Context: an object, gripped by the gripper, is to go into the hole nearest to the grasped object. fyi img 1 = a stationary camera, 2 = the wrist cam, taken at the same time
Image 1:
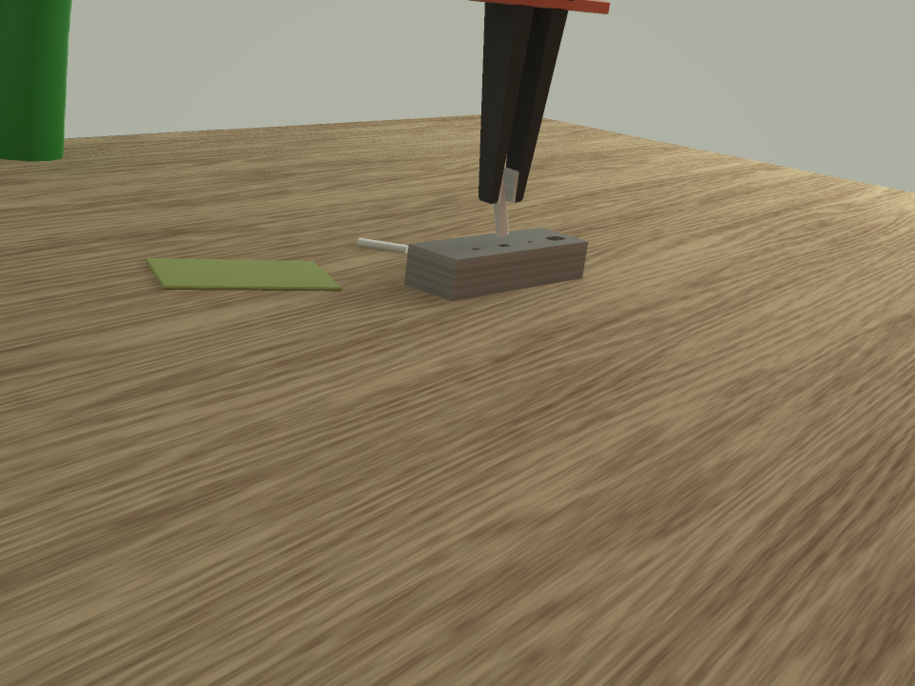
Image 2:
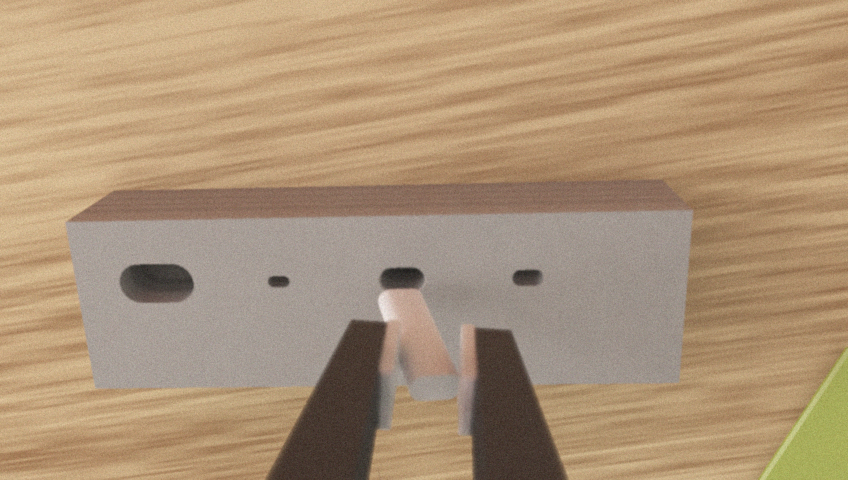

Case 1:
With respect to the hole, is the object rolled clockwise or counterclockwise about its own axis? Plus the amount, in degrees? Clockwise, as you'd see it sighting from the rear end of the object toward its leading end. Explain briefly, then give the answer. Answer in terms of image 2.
Across its leading end, its midline runs from [378, 300] to [421, 299]
Matched to the hole, that would run from [378, 302] to [422, 297]
So it's rolled about 5° clockwise
Final answer: Clockwise, 5 degrees
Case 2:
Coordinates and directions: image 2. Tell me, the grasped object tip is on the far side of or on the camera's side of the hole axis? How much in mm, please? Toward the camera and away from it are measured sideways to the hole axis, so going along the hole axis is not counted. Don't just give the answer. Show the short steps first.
Image 2: leading end at [400, 299], hole at [402, 279]
Image 1: leading end at [502, 235], hole at [503, 245]
Let g be the gap along the axis, d the offset away from image 2's camera, and s the offset to the right in image 2
s ≈ 0.2 mm
In image 2 it looks 3.2 mm out along the axis: 0.37 g + 0.93 d = 3.2
In image 1 it looks 4.7 mm out along the axis: 0.98 g + 0.17 d - 0.14 s = 4.7
Solving: g = 4.5 mm, d = 1.6 mm
Final answer: Far side, 1.6 mm
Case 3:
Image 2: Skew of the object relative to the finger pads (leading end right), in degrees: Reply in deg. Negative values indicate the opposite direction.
-14
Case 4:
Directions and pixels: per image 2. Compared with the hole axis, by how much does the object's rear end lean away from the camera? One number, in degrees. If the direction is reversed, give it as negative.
2
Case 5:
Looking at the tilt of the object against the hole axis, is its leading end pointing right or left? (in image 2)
Left
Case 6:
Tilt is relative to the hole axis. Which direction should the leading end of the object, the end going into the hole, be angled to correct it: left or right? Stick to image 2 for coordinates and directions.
right
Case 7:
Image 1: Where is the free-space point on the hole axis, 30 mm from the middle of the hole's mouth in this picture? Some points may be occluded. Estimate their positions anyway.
[512, 185]
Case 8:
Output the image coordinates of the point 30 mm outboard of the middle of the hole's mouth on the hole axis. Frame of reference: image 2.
[388, 363]
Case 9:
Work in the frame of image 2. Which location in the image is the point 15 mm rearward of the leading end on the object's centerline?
[419, 346]
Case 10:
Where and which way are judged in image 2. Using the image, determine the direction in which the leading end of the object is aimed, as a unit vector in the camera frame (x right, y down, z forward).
[-0.20, -0.38, 0.90]
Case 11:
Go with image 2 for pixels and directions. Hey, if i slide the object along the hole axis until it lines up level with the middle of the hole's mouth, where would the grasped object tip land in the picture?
[402, 289]
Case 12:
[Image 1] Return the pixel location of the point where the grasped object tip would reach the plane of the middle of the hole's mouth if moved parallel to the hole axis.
[501, 244]
